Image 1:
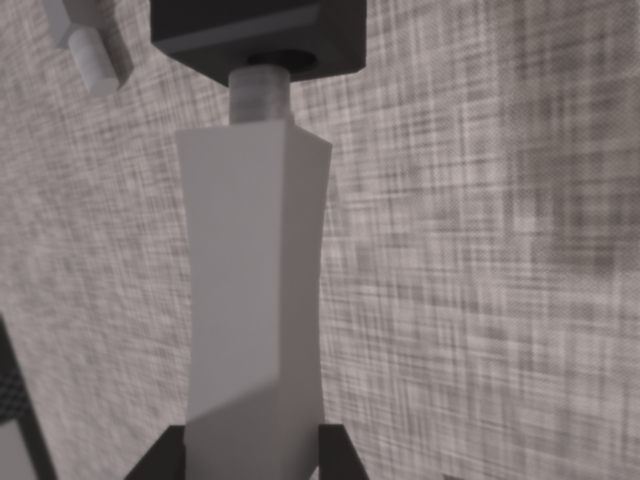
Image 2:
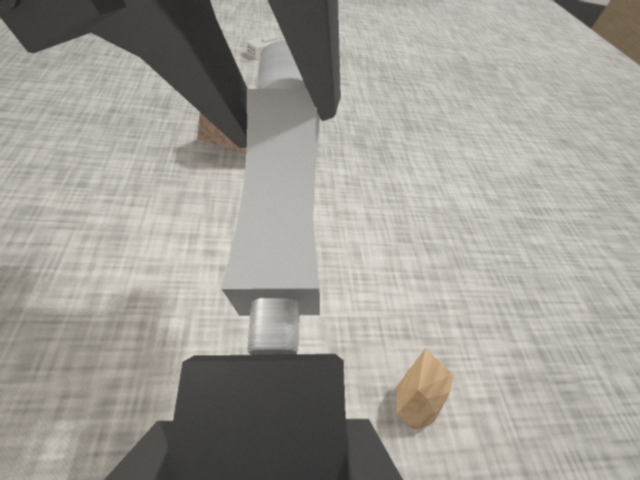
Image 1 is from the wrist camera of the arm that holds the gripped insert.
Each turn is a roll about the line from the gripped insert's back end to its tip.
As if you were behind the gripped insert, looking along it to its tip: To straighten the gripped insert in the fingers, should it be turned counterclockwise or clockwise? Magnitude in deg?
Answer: 23 degrees clockwise
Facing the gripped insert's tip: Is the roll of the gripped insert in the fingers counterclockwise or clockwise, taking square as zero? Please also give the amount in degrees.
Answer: 23 degrees clockwise
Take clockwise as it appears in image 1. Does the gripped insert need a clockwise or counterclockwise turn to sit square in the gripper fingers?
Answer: Clockwise
